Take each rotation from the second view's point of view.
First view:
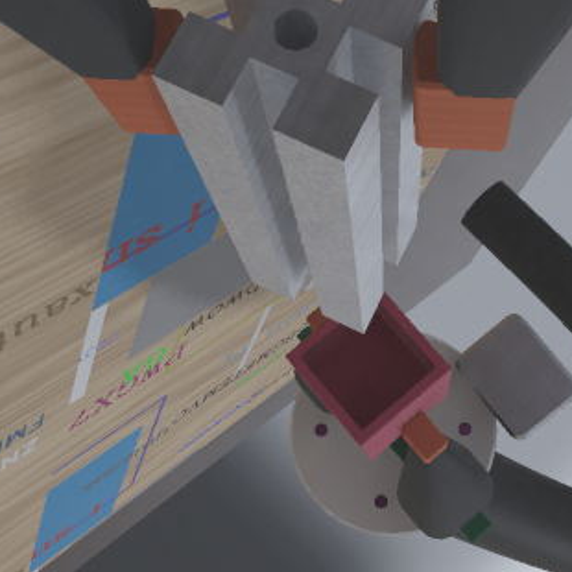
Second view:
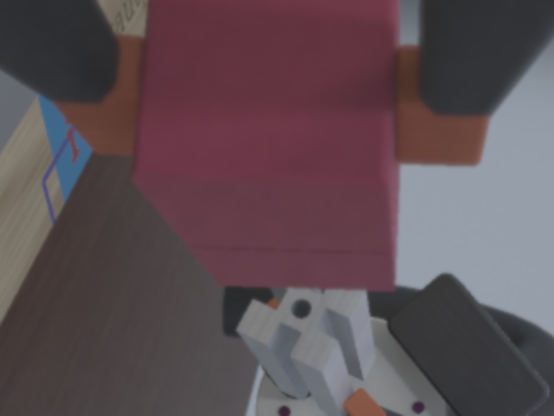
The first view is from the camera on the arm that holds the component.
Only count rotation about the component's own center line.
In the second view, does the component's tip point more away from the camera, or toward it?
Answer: toward
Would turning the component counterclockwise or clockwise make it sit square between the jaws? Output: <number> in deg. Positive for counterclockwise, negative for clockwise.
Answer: -22
